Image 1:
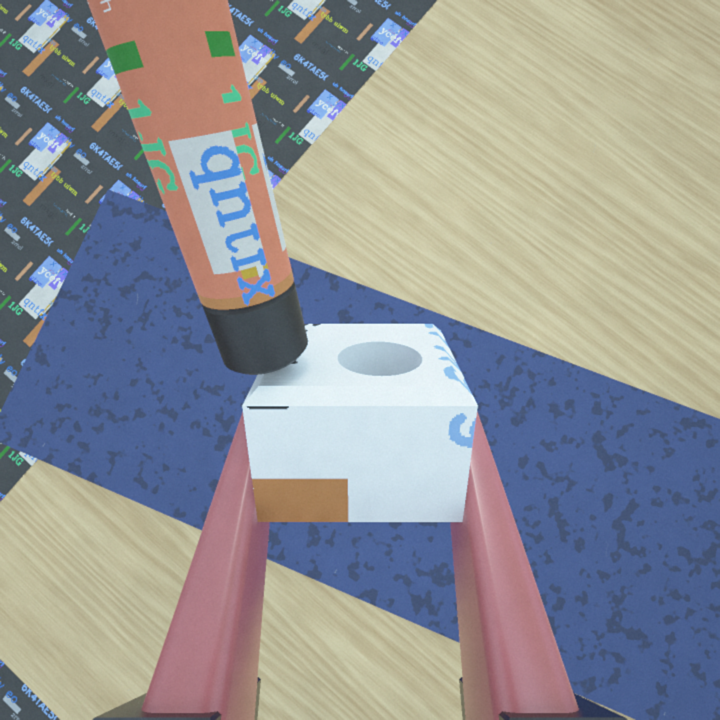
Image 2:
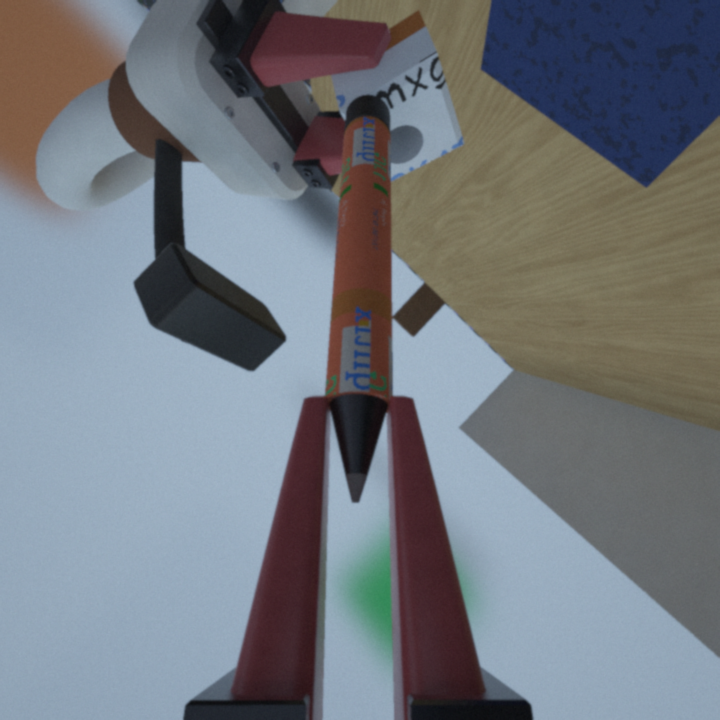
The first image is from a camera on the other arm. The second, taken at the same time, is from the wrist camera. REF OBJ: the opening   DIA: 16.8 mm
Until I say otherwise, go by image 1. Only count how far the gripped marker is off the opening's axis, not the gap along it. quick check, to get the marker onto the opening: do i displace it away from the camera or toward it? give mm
away from the camera, 4.0 mm
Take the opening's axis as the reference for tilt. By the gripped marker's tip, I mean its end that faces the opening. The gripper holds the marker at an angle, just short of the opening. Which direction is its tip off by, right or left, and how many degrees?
Right, 9 degrees
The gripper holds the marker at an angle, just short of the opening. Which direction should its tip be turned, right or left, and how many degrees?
Left, 9 degrees
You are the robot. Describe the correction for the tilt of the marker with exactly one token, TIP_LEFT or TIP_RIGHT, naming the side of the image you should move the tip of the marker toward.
TIP_LEFT
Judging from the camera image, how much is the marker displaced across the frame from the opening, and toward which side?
21.1 mm toward the left
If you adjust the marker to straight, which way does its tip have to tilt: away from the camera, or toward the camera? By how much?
Toward the camera, 8 degrees
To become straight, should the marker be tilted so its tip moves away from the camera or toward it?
It should be tilted so its tip moves toward the camera.
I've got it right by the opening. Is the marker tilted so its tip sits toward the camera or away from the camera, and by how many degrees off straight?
Tip away from the camera, 8°
